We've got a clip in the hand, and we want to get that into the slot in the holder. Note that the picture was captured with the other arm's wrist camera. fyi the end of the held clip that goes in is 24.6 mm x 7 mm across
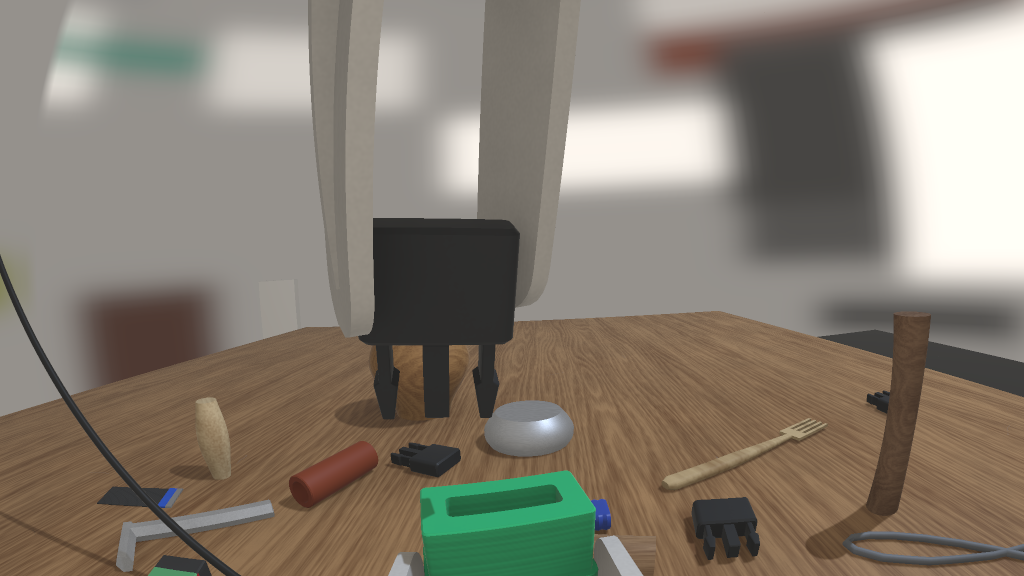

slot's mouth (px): (503, 500)
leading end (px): (436, 409)
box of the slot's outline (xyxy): [444, 483, 564, 517]
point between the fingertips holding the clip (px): (434, 314)
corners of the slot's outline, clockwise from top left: (444, 497), (554, 483), (564, 501), (447, 517)
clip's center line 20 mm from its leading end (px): (435, 321)
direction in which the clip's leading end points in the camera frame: [-0.06, 0.94, 0.34]
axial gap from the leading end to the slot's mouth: 22.4 mm
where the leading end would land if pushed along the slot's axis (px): (446, 499)
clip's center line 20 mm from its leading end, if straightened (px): (429, 314)
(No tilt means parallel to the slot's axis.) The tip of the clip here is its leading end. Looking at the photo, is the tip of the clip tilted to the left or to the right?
To the left.
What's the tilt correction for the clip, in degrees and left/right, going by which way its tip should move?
4° right
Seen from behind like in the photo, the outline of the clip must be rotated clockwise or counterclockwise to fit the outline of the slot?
counterclockwise
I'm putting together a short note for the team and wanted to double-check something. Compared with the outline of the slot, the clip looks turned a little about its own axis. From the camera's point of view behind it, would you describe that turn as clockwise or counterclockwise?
Clockwise
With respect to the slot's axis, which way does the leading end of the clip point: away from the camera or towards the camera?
away
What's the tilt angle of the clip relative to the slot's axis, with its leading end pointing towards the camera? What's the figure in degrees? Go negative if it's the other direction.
-14
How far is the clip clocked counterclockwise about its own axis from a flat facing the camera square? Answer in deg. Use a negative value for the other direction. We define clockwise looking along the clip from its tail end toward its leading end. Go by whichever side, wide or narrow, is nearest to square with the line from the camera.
0
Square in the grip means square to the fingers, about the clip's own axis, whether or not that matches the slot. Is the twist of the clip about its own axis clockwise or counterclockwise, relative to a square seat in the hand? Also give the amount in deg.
23° clockwise
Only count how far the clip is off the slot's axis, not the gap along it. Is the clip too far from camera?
Yes
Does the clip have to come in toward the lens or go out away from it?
in
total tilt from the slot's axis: 15°
